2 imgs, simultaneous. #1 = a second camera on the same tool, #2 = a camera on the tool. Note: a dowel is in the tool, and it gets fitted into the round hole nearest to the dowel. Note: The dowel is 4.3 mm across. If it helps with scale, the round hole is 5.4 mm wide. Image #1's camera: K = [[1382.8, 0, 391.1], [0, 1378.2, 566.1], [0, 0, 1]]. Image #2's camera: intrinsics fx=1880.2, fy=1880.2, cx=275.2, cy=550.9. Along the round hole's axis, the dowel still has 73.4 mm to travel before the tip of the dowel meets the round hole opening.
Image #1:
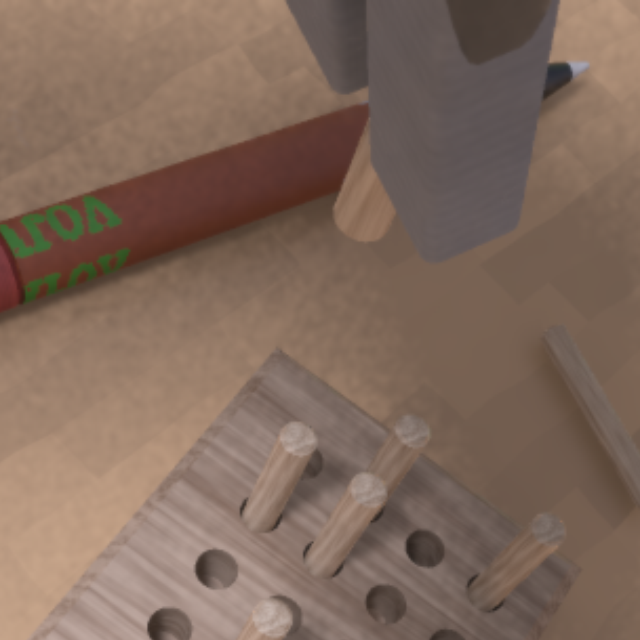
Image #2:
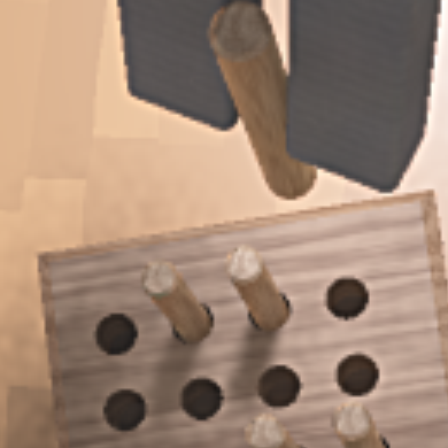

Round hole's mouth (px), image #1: (216, 569)
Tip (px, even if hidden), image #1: (360, 220)
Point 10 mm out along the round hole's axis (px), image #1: (231, 538)
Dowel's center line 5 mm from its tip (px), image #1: (377, 179)
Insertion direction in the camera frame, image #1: [-0.28, 0.36, 0.89]
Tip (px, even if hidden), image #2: (291, 176)
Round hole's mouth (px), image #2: (357, 375)
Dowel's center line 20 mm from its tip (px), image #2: (259, 87)
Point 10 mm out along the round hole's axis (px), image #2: (349, 357)
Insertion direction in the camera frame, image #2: [0.13, 0.11, 0.99]
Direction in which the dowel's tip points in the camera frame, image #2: [0.12, 0.13, 0.98]
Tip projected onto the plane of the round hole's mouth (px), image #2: (365, 361)
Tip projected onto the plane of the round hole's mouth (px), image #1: (201, 572)
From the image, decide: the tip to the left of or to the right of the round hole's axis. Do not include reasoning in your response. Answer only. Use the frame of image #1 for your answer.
Left
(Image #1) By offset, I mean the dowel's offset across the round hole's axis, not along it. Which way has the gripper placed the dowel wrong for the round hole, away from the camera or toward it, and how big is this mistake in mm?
Toward the camera, 1.2 mm.
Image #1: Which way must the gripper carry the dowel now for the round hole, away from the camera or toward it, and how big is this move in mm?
Away from the camera, 1.2 mm.
